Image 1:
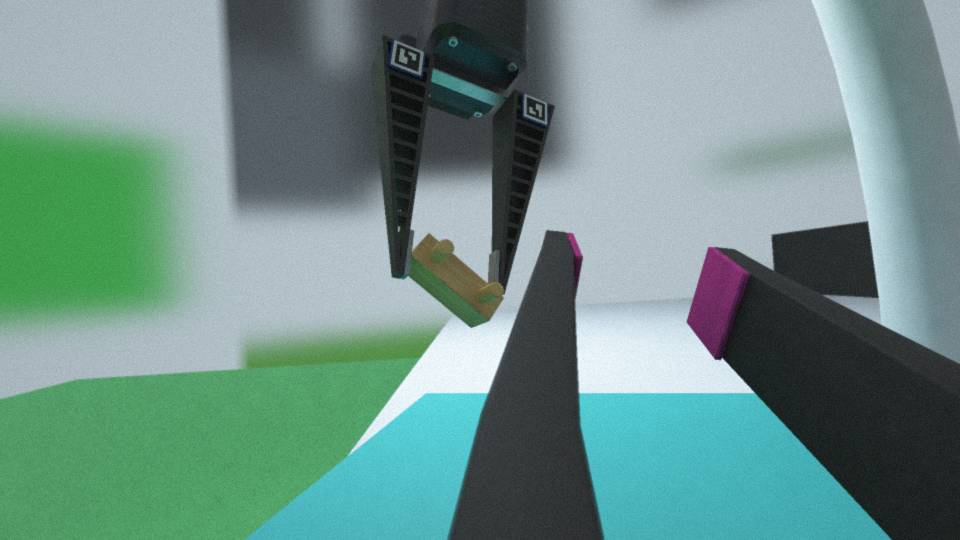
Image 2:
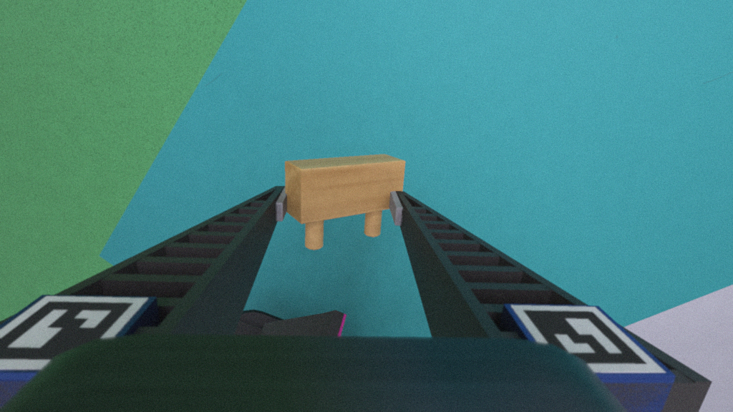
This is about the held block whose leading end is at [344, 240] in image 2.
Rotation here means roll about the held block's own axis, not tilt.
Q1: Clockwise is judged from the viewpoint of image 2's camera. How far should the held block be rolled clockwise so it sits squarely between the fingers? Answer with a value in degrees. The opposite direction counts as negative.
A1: 30.6
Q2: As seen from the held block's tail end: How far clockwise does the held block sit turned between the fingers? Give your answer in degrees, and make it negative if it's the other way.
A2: -30.6
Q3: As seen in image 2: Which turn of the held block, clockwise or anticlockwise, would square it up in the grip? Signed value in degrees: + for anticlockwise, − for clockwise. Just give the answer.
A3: -30.6
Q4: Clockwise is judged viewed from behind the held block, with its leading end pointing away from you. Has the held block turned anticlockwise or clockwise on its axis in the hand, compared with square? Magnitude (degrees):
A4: anticlockwise, 30.6°
